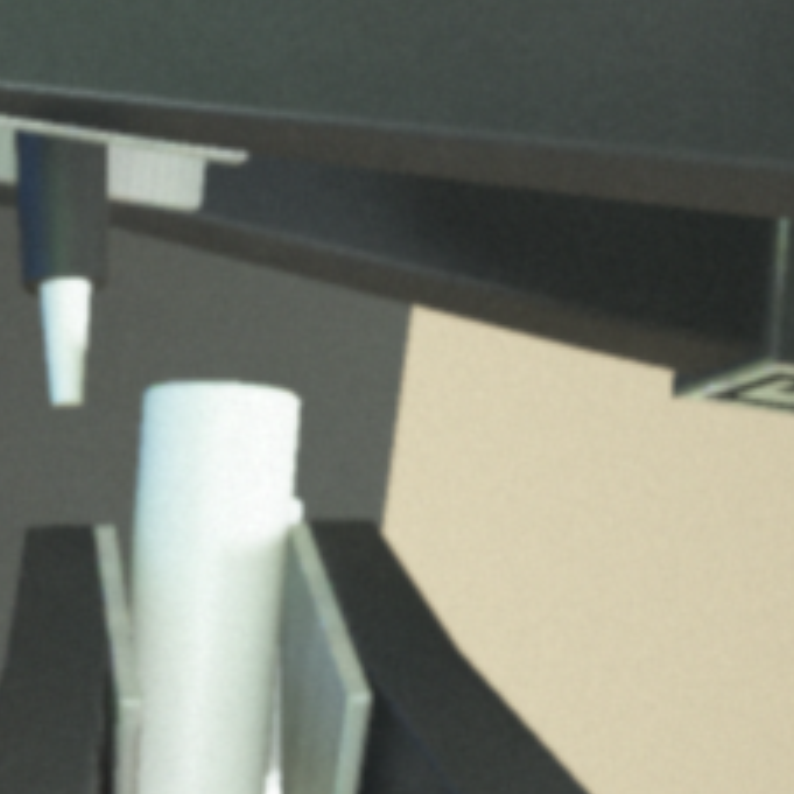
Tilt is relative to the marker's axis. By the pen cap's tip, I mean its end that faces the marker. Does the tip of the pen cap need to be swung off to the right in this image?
No.
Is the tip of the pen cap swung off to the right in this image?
Yes.
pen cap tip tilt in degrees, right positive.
6
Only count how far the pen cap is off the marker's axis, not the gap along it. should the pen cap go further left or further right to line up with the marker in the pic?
further left
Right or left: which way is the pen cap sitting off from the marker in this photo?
right
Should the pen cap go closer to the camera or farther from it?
Farther
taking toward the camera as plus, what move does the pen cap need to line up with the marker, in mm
-5 mm
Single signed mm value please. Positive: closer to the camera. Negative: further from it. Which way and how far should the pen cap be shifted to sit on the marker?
-5
